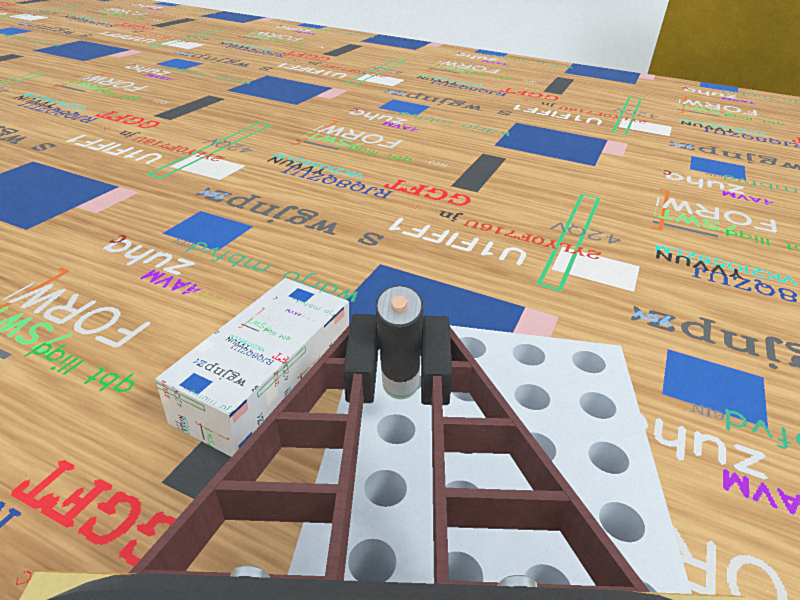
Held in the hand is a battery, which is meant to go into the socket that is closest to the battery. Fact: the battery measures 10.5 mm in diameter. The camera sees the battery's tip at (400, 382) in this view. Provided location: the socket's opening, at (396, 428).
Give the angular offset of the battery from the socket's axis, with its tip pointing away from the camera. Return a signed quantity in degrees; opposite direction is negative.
23

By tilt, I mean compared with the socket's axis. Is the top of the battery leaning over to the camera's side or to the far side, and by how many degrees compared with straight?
To the camera's side, 23 degrees.

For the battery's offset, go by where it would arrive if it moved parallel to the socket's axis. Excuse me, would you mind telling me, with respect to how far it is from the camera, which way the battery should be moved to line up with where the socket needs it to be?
Nearer the camera

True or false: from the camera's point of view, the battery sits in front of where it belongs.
False

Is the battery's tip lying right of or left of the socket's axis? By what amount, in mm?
right, 0.5 mm

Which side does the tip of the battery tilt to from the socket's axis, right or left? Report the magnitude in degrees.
right, 2°

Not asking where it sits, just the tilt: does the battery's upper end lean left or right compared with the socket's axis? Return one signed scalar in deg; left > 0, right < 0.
2

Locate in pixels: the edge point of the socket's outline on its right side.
(415, 430)

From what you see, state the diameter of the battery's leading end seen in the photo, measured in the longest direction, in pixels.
35 px

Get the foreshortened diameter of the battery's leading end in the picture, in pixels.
33 px

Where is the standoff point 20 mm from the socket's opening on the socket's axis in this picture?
(399, 378)

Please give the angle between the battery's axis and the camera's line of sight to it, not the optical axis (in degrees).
22°

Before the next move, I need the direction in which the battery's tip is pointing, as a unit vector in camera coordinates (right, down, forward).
[0.01, 0.51, 0.86]

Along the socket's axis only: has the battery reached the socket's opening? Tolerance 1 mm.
no

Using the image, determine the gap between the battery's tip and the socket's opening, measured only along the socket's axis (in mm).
12.7 mm

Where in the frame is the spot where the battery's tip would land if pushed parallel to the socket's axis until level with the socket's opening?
(398, 413)

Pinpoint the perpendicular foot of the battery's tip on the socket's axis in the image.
(398, 397)

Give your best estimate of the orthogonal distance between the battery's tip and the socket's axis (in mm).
6.1 mm
